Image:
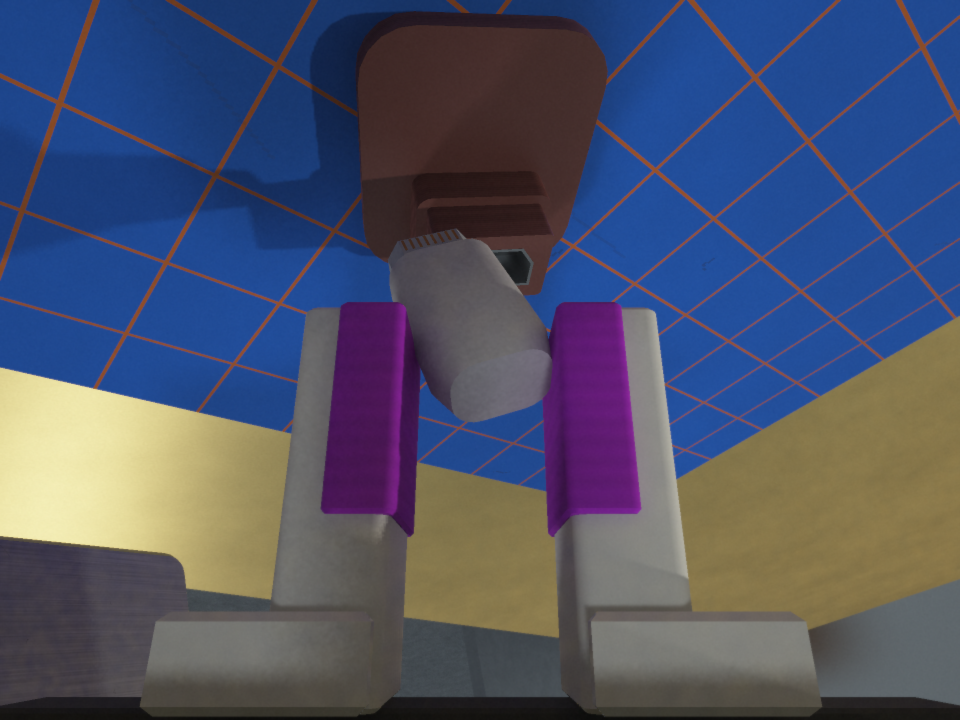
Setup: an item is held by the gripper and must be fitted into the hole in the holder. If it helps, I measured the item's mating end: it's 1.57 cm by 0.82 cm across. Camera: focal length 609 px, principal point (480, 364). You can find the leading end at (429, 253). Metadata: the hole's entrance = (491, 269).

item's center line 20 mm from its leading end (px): (462, 313)
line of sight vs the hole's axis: 45 degrees
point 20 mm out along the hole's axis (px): (513, 343)
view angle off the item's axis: 33 degrees
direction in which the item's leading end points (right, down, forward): [-0.33, -0.61, 0.72]
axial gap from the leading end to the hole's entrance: 2.6 mm
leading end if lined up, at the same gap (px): (493, 278)
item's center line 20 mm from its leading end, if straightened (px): (446, 333)
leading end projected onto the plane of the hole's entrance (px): (427, 244)

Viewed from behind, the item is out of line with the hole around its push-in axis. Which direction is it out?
Counterclockwise

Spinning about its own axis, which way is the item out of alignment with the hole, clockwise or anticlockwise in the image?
It's out anticlockwise.

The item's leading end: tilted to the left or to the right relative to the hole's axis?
left

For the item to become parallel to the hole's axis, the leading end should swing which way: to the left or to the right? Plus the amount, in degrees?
10 degrees right

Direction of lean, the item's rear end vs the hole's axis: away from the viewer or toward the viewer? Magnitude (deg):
10 degrees toward

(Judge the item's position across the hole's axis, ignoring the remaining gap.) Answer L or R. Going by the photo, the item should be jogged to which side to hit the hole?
R

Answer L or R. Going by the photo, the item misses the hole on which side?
L

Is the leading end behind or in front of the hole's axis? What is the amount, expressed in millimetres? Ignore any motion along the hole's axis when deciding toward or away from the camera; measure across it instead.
10.6 mm in front
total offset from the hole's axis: 15.1 mm
